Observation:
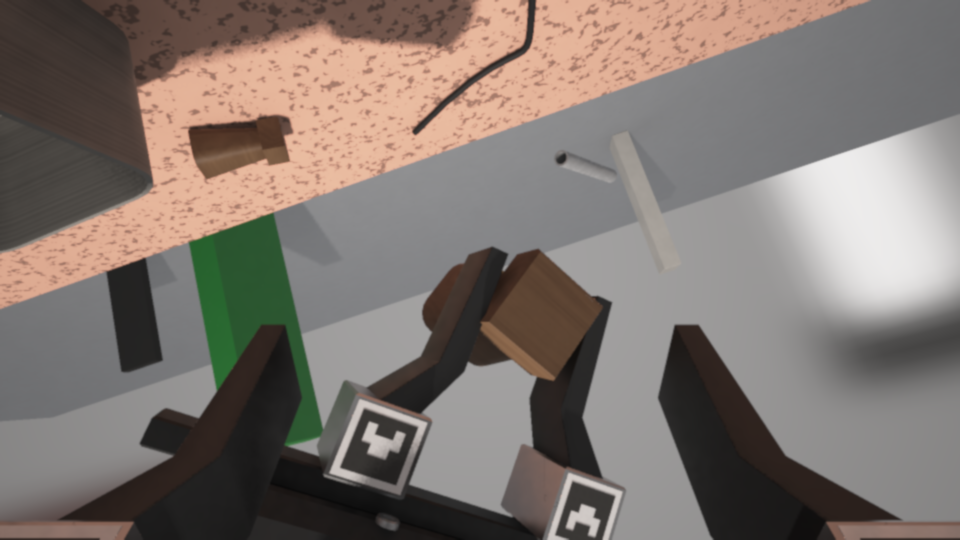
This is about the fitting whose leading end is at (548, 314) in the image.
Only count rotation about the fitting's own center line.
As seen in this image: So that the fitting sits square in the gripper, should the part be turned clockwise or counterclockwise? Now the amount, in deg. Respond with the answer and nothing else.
17° counterclockwise

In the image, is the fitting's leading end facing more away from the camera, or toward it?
toward

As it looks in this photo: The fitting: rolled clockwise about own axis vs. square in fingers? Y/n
yes

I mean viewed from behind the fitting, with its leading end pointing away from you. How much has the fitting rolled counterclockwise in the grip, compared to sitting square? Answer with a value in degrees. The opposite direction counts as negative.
17
